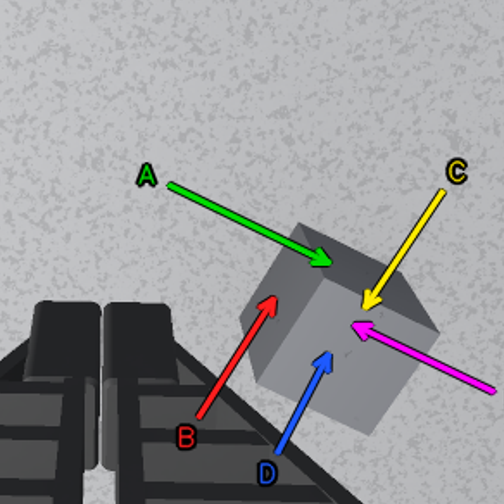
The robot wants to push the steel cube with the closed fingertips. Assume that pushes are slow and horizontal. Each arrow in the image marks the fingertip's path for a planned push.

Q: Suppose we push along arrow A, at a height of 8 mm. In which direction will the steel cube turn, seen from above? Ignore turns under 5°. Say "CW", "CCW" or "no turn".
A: CW
